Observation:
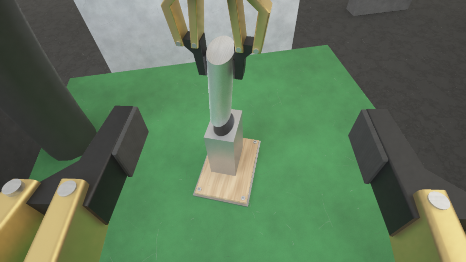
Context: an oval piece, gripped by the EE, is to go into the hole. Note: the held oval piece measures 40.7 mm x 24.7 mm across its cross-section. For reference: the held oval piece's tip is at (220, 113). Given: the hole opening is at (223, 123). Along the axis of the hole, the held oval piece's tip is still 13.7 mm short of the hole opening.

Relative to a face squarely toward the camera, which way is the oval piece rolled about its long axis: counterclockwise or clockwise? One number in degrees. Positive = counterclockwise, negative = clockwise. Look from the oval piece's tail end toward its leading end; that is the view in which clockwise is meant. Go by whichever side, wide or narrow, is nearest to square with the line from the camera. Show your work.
Across its leading end, its midline runs from (211, 111) to (230, 115)
Square to the camera, that would run from (210, 113) to (230, 113)
So it's rolled about 14° clockwise
Answer: -14

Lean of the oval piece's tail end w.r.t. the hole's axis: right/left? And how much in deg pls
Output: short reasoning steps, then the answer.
Leading end at (220, 113)
50 mm back along its center line: (220, 85)
If it were straight, that would be at (217, 82)
The difference has a component of 3.2 px right
At about 0.93 px/mm, that's 3.2 / 0.93 = 3.4 mm
Its tail end leans asin(3.4 / 50) = 4° that way, so its leading end points left
Answer: 4° right

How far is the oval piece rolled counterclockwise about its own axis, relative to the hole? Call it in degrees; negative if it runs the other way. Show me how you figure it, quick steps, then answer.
Across its leading end, its midline runs from (211, 111) to (230, 115)
Matched to the hole, that would run from (211, 111) to (230, 115)
So it's rolled about 0°
Answer: 0

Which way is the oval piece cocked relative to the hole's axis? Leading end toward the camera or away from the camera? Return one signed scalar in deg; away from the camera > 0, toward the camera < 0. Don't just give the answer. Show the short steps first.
If it were straight, the oval piece would be seen about 43° from end-on
It's seen about 36° from end-on
Its tail end leans 43 - 36 = 7° toward the camera, so its leading end points away from the camera
Answer: +7

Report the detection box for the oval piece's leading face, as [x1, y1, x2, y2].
[210, 101, 231, 126]

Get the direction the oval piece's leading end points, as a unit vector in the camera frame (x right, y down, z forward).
[-0.04, 0.53, 0.85]

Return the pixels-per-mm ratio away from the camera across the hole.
0.6

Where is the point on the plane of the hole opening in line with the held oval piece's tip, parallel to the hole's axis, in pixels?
(221, 120)

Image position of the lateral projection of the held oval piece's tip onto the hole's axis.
(223, 116)
